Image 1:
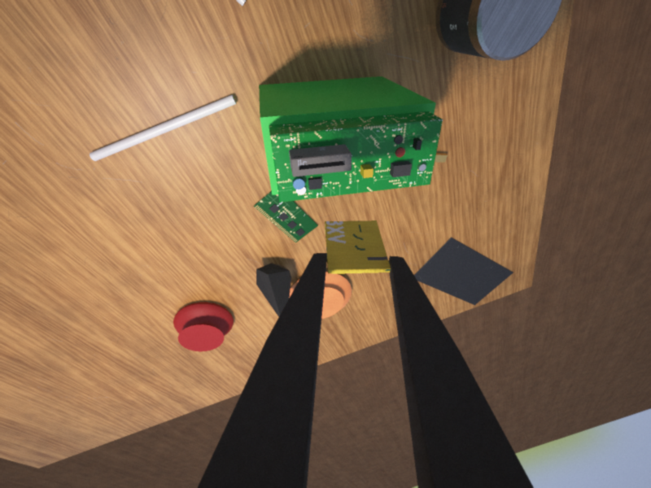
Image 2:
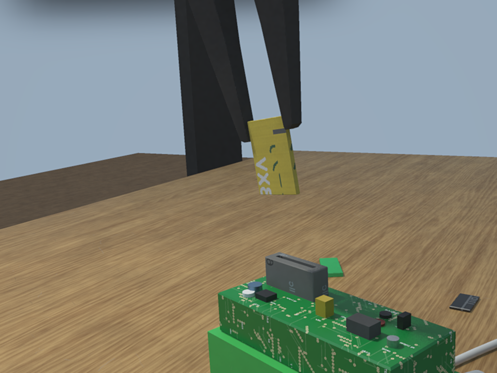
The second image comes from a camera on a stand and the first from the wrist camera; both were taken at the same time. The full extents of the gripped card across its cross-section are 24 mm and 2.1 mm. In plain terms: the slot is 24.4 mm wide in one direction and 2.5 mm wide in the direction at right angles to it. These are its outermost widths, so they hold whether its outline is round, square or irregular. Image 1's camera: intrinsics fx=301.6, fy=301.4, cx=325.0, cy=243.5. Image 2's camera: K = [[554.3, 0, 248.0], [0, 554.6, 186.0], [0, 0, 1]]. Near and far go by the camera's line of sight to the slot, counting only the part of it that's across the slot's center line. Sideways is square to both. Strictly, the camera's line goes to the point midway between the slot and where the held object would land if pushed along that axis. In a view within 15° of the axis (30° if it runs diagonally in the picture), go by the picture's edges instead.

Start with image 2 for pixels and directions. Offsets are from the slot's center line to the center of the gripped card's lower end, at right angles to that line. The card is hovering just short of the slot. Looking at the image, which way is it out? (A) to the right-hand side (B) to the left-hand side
B

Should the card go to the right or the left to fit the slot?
It should go to the right.

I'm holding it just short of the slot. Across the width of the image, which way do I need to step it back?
To the right.

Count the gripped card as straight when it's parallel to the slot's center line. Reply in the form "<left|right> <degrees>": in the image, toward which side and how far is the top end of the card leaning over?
left 7

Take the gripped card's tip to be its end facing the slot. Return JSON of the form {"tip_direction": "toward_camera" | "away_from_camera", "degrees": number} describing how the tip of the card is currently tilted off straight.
{"tip_direction": "toward_camera", "degrees": 4}

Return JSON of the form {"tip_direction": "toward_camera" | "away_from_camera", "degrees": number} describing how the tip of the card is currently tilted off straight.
{"tip_direction": "toward_camera", "degrees": 4}

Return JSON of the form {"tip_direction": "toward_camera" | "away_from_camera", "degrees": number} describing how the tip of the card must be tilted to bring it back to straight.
{"tip_direction": "away_from_camera", "degrees": 4}

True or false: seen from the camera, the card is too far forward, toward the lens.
True

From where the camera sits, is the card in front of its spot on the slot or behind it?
in front
